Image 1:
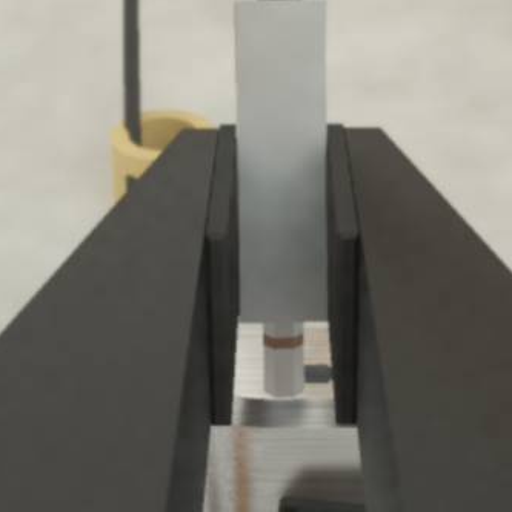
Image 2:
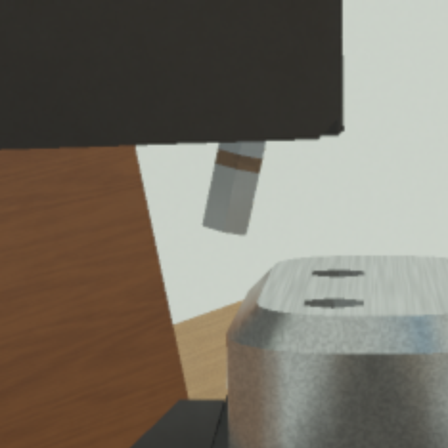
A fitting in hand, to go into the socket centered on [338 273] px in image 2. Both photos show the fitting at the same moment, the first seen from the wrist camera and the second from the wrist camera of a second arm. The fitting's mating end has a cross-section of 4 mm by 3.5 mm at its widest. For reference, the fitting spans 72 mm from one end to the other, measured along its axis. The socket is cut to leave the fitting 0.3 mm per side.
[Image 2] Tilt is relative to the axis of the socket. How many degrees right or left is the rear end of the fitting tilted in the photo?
13.0° right.

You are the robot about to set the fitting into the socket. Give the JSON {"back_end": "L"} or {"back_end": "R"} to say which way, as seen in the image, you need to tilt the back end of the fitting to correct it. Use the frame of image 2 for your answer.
{"back_end": "L"}

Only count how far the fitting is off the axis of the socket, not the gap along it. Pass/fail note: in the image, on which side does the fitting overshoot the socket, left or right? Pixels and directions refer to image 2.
Left

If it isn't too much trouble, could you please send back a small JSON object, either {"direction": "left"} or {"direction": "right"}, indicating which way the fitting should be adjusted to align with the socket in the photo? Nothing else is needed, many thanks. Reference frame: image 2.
{"direction": "right"}

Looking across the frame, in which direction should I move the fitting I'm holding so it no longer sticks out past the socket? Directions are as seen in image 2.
To the right.

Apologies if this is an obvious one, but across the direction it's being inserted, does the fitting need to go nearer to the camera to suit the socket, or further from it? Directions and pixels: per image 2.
nearer
